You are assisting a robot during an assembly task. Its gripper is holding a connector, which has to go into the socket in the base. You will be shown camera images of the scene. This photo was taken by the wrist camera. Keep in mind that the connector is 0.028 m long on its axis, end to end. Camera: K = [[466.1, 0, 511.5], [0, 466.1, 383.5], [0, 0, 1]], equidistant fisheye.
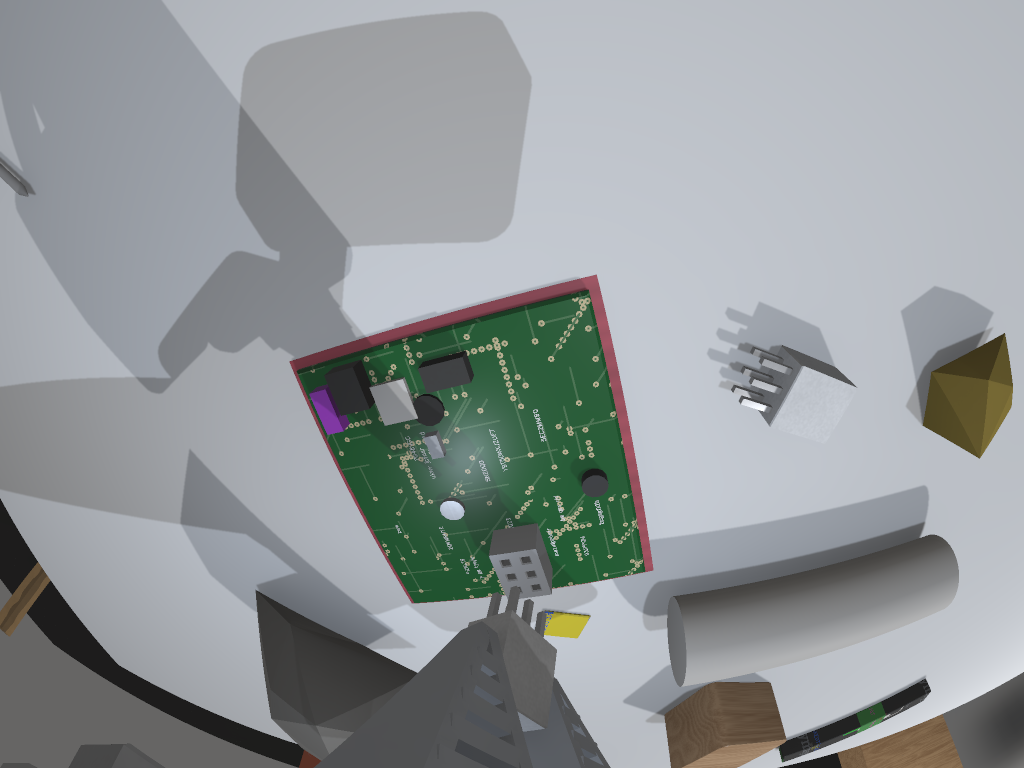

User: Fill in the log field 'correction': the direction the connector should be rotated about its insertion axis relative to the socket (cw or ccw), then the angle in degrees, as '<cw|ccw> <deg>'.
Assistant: cw 20.1
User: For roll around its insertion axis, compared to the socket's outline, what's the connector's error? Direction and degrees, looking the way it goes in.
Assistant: Counterclockwise 20.1°
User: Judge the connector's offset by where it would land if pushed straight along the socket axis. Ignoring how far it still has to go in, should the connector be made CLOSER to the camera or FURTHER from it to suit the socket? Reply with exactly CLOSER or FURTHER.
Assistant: FURTHER
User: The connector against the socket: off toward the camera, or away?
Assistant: toward the camera
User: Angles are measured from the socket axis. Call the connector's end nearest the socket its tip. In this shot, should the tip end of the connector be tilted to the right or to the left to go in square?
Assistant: It should be tilted to the left.
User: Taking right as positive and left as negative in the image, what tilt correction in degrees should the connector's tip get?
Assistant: -4.0°
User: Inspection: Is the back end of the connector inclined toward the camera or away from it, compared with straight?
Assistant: The back end is inclined 3.3° away from the camera.
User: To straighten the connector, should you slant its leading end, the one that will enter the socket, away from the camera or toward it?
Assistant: away
